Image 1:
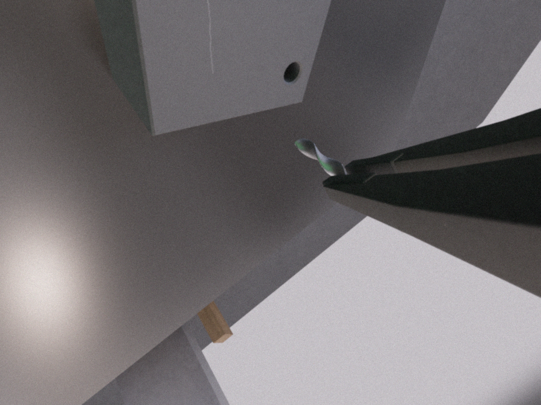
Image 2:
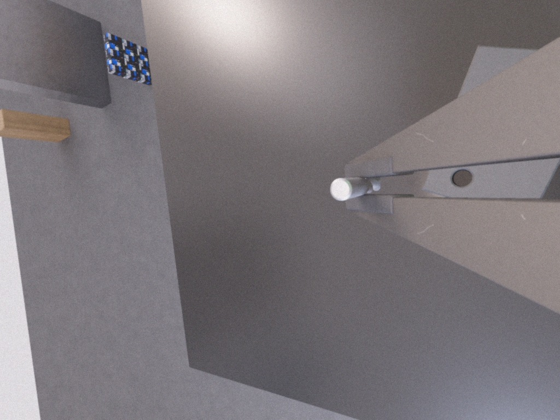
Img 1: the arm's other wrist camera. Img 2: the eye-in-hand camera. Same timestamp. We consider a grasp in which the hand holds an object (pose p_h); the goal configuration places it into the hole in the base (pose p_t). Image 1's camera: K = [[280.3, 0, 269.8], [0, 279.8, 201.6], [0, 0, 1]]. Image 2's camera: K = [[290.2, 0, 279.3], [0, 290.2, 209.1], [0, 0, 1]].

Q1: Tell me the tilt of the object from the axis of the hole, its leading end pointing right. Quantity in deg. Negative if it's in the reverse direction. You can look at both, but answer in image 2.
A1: -5
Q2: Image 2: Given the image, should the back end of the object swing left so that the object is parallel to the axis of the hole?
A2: Yes
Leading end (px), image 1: (299, 141)
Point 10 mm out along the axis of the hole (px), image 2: (461, 177)
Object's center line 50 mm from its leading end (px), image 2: (353, 187)
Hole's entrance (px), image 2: (461, 177)
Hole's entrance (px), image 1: (293, 73)
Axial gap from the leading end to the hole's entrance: 2 mm
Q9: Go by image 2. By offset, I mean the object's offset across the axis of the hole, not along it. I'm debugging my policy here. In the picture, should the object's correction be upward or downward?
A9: Upward
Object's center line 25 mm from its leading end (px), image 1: (334, 168)
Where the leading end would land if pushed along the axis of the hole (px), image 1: (297, 139)
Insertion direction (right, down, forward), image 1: [-0.58, -0.67, 0.45]
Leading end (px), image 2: (376, 183)
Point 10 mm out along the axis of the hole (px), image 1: (309, 85)
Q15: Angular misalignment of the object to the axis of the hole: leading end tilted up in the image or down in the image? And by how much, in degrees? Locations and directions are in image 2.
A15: Up, 1°
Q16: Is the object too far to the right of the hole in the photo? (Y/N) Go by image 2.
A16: N
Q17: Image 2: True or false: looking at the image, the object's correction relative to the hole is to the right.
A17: True
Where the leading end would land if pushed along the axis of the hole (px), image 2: (377, 183)
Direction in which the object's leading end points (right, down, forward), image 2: [0.48, -0.11, 0.87]
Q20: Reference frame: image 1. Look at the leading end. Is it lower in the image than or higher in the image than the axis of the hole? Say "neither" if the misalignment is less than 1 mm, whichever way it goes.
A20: Lower
